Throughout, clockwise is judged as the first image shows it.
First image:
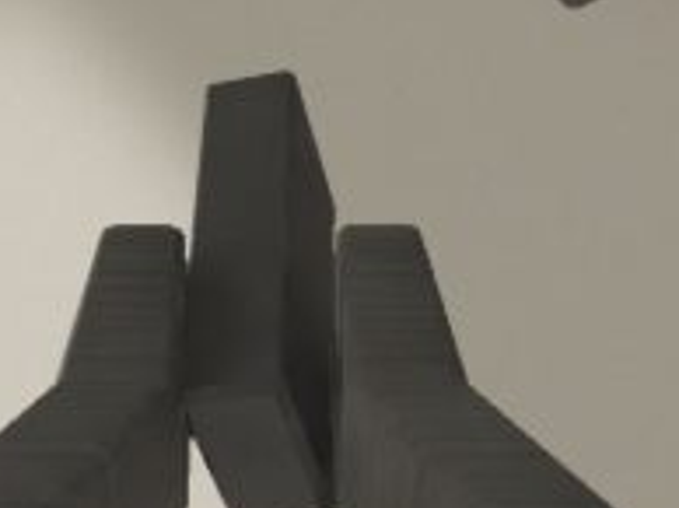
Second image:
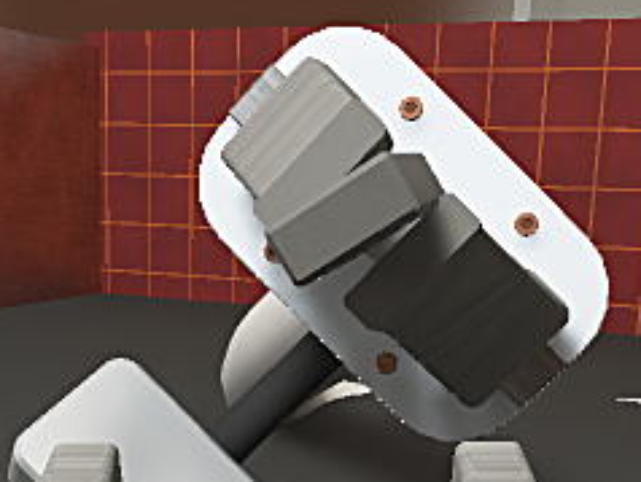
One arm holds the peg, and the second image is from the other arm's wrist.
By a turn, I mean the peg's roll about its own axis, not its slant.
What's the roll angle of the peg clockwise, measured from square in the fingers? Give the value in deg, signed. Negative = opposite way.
-14.4
